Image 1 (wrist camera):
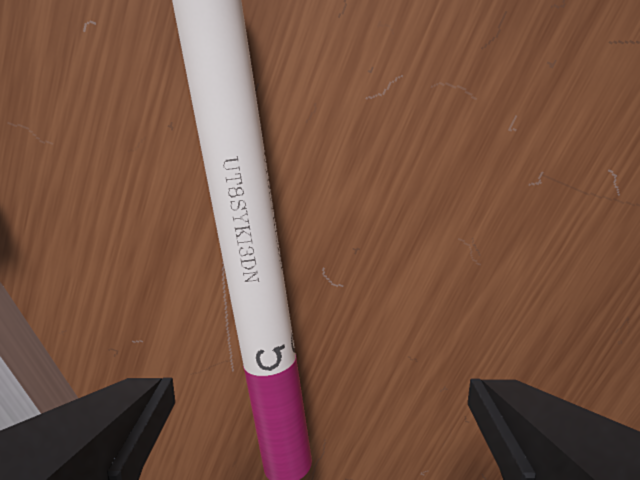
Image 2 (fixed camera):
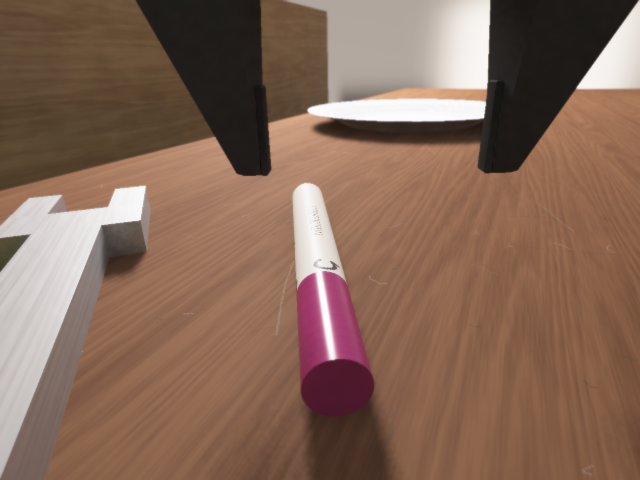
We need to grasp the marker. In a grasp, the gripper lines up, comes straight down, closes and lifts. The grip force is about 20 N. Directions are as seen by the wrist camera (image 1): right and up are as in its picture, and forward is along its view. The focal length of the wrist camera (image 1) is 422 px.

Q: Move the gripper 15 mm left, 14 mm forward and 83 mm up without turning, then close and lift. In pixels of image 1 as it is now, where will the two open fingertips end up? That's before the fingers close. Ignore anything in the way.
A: (134, 40) and (389, 40)

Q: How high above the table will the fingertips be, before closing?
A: 5 mm

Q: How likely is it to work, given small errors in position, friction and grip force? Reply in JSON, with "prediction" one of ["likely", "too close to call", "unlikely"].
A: {"prediction": "likely"}

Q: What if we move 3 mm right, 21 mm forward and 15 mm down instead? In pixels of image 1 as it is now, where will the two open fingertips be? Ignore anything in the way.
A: (213, 415) and (451, 416)
